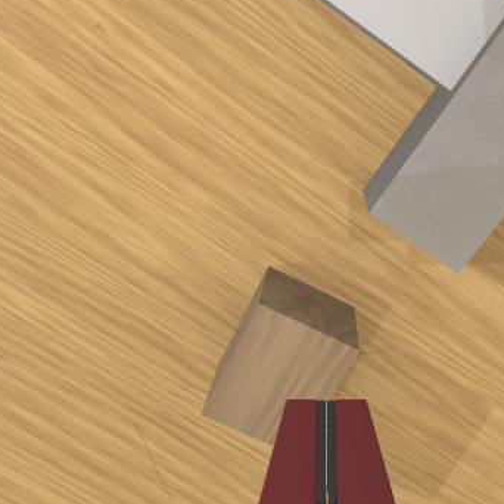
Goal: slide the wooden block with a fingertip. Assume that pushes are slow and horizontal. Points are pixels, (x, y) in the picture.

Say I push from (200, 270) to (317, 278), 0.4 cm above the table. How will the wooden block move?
It slides, and turns clockwise by about 50° (seen from above).
